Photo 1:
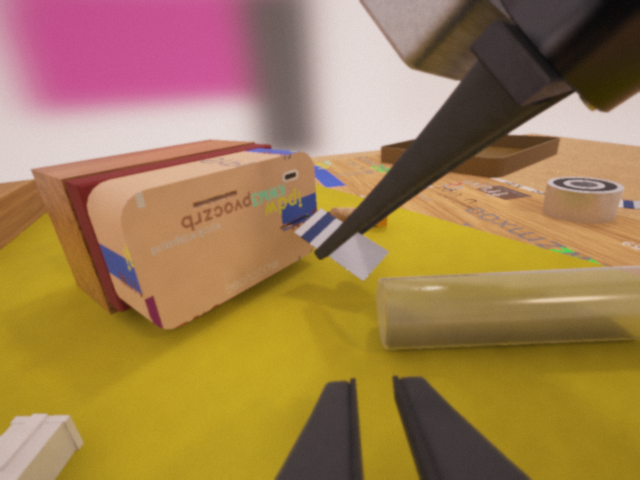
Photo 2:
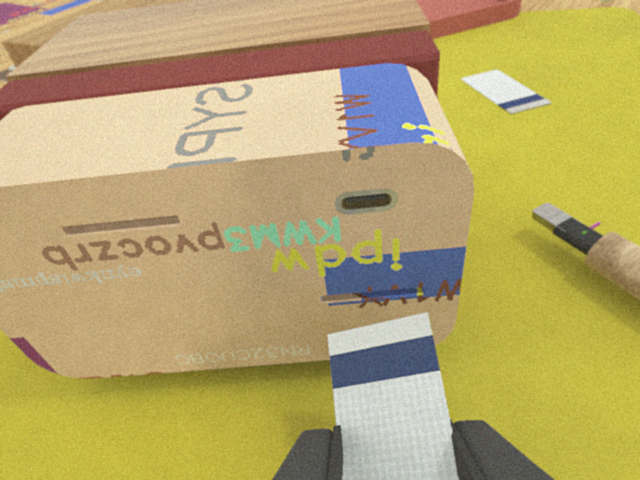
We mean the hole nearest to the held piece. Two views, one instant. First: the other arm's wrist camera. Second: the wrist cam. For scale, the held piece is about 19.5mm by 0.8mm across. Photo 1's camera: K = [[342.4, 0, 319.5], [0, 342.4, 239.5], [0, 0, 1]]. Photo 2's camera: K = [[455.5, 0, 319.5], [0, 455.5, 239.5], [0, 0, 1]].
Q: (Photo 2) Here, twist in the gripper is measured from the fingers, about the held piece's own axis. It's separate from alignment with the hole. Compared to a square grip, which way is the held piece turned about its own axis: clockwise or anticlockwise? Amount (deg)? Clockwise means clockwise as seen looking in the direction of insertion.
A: anticlockwise, 22 deg
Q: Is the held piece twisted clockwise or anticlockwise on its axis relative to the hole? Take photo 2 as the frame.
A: anticlockwise
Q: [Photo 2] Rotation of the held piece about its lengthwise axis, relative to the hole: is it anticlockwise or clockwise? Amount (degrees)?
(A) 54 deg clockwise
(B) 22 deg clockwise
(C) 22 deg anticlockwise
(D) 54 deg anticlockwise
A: C
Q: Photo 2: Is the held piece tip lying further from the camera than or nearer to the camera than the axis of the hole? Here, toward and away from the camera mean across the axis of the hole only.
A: nearer
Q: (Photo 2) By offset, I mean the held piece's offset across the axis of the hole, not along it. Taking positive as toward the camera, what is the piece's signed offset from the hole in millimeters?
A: +2.5 mm
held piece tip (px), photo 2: (376, 324)
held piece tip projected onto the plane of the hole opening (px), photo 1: (294, 217)
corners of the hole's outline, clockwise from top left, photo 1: (280, 226), (308, 214), (308, 217), (280, 230)
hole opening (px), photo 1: (295, 221)
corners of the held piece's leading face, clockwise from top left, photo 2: (327, 334), (427, 312), (428, 313), (329, 335)
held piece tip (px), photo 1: (308, 220)
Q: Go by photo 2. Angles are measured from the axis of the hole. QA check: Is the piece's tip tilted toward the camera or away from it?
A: The tip is tilted 21° toward the camera.
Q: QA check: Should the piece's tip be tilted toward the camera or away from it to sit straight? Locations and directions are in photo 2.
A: The tip should be tilted 21° away from the camera.
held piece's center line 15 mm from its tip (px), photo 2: (388, 411)
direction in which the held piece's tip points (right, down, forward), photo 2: [-0.09, -0.89, 0.45]
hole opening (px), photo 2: (371, 295)
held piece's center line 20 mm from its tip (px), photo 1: (339, 241)
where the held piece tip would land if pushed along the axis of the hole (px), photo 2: (371, 287)
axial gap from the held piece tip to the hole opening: 9.1 mm
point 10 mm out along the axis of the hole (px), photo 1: (309, 225)
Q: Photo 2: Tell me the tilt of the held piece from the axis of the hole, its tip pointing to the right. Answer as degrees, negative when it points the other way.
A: -1
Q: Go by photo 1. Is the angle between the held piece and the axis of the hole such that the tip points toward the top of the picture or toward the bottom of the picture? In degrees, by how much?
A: up, 18 deg
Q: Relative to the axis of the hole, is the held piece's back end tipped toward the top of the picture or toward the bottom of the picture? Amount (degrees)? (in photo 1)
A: down, 18 deg
